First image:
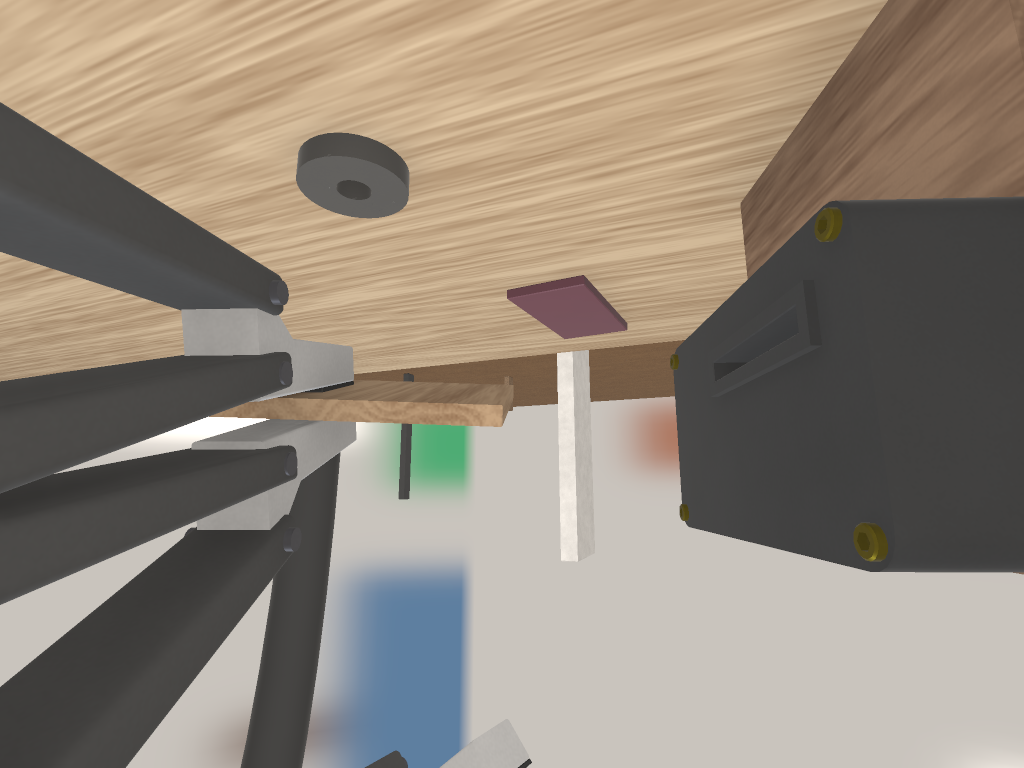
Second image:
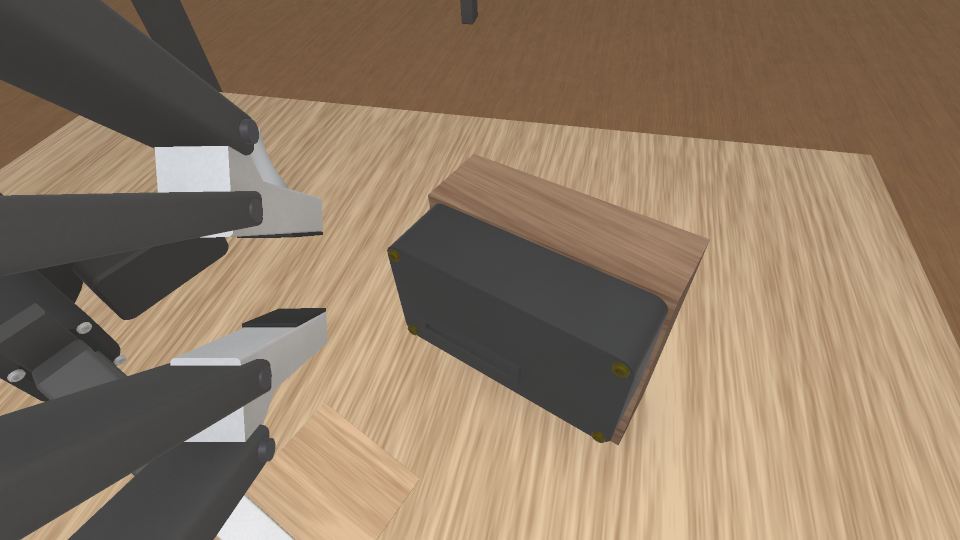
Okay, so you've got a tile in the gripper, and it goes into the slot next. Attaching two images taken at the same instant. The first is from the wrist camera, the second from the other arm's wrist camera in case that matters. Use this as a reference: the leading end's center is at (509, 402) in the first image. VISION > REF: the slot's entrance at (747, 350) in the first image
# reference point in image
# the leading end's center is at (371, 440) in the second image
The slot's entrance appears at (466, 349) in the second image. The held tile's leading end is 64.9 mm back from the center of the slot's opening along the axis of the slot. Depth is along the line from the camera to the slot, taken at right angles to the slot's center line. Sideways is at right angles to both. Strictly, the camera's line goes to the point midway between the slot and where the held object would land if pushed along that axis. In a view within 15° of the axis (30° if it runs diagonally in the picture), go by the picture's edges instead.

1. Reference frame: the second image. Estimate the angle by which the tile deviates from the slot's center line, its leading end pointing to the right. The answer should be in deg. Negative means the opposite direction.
-1
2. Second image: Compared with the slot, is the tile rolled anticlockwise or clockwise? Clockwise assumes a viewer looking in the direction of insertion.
Clockwise
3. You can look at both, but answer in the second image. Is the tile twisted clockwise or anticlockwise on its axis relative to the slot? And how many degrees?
Clockwise, 16°
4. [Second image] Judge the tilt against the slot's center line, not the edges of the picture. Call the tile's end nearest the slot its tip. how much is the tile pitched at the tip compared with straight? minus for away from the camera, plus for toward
+2°
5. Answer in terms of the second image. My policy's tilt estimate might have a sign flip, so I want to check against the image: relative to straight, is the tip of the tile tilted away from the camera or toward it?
The tip is tilted toward the camera.
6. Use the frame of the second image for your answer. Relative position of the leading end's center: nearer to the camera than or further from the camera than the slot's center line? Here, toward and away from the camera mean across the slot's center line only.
Nearer
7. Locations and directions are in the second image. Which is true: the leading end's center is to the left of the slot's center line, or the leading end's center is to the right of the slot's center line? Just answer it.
Left
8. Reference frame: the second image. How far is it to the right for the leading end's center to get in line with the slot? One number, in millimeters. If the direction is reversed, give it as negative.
7.5
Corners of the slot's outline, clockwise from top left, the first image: (712, 362), (794, 305), (798, 332), (714, 381)
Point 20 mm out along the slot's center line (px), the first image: (673, 351)
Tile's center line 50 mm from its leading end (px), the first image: (325, 396)
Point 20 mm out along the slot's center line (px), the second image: (442, 378)
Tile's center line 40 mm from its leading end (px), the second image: (300, 528)
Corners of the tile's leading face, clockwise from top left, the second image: (324, 401), (419, 478), (419, 479), (325, 404)
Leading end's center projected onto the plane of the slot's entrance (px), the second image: (461, 331)
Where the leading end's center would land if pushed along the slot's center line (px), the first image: (755, 400)
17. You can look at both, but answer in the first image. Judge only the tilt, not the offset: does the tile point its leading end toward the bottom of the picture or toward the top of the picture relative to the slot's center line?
Down
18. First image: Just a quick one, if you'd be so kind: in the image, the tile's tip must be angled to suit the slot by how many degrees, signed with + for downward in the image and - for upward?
-2°
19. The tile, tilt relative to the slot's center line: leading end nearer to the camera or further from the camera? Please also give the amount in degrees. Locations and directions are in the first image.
0°
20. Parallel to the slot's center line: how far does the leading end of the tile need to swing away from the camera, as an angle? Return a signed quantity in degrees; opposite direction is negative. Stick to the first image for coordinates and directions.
0
